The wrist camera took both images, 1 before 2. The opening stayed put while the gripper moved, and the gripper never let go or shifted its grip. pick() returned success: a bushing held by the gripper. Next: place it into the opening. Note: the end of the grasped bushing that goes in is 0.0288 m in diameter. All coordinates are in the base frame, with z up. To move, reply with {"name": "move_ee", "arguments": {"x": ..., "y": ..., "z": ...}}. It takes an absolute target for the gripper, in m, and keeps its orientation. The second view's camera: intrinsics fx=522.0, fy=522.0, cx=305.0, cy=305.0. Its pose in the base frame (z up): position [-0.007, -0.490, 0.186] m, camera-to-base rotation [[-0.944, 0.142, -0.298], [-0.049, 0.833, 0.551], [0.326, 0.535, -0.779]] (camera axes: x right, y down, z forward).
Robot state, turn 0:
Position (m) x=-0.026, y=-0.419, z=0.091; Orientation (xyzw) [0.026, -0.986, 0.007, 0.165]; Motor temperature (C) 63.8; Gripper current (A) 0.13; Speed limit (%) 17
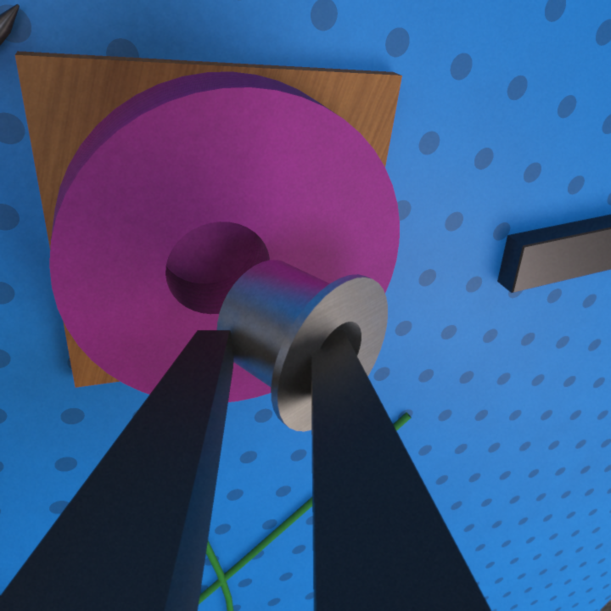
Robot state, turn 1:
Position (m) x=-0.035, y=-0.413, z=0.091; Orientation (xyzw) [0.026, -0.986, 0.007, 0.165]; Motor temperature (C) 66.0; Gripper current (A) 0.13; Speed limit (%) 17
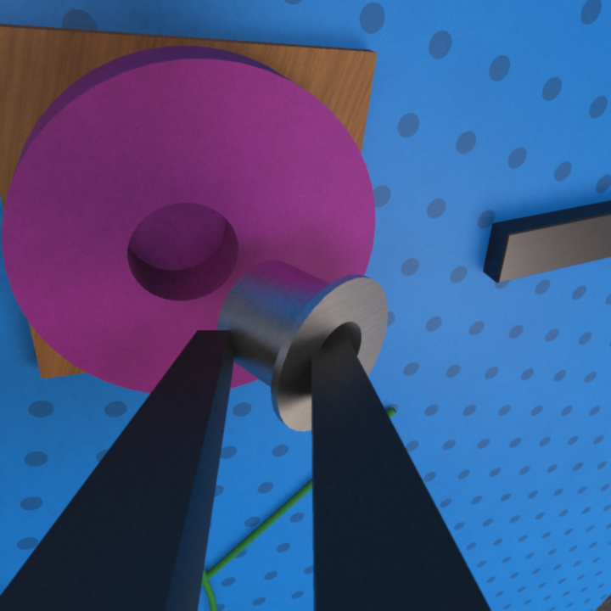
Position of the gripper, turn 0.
x=-0.026, y=-0.419, z=0.091
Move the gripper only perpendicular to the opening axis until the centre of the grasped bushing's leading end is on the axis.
{"name": "move_ee", "arguments": {"x": -0.019, "y": -0.422, "z": 0.091}}
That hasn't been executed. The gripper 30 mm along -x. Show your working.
Now at x=-0.035, y=-0.413, z=0.091
Move by x=-0.030, y=0.000, z=0.000
x: -0.035 - 0.030 = -0.065
y: -0.413 + 0.000 = -0.413
z: 0.091 + 0.000 = 0.091
Answer: {"name": "move_ee", "arguments": {"x": -0.065, "y": -0.413, "z": 0.091}}
